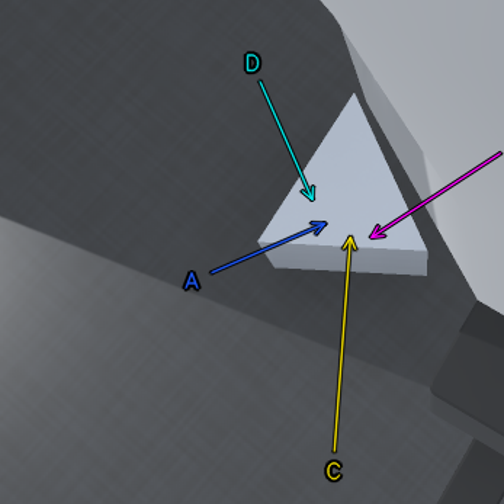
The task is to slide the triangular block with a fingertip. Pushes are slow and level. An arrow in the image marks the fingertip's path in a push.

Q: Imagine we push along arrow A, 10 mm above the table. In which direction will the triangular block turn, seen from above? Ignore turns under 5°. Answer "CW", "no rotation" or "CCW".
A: CCW
